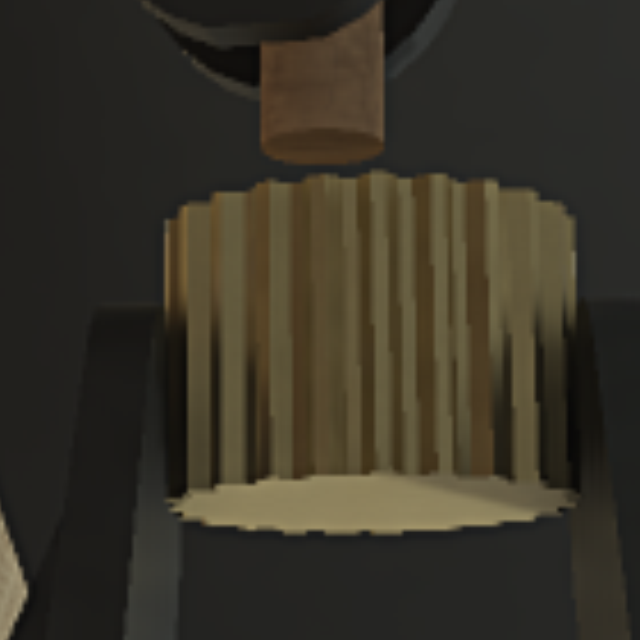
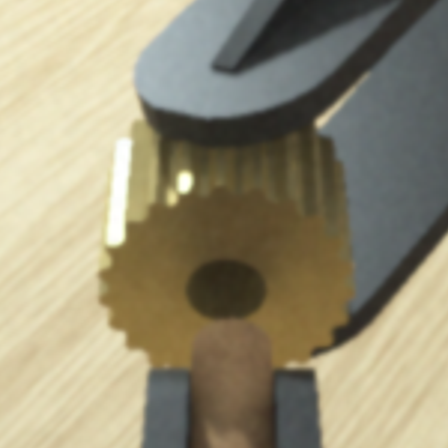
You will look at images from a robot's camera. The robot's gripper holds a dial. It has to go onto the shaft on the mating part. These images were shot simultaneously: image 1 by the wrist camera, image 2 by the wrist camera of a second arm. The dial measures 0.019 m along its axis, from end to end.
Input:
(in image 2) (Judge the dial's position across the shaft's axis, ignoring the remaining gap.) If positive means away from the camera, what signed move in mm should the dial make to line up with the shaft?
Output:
+3 mm

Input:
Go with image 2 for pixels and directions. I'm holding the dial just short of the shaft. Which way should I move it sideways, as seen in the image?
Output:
Right.

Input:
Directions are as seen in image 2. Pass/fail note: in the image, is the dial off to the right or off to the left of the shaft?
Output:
Off to the left

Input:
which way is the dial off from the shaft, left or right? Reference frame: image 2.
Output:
left
